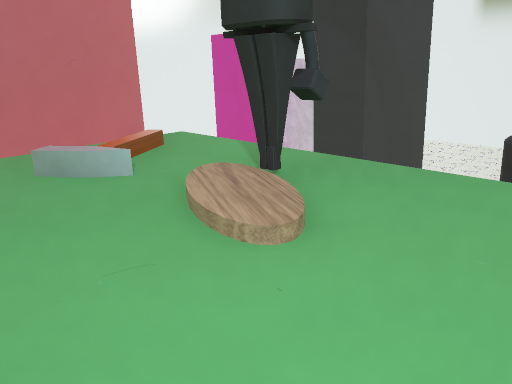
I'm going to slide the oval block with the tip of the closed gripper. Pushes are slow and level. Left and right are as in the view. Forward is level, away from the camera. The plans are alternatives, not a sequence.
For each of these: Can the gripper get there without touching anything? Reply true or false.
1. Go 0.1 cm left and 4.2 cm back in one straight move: false
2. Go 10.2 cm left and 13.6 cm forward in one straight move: true
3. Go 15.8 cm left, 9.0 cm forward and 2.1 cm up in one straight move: true
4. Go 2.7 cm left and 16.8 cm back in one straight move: false
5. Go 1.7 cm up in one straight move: true
